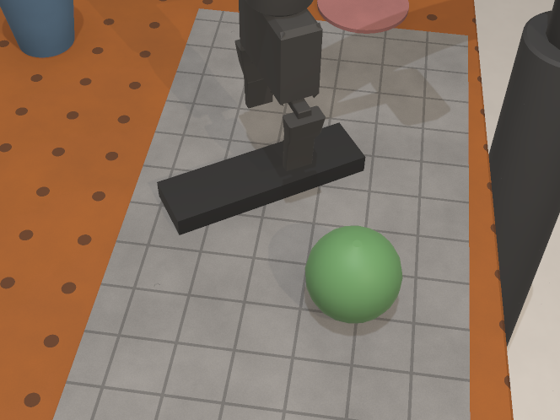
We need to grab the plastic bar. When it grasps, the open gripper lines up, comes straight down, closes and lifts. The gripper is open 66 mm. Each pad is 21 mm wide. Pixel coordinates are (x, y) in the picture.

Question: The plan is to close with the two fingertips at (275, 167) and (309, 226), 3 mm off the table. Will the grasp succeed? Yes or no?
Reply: No
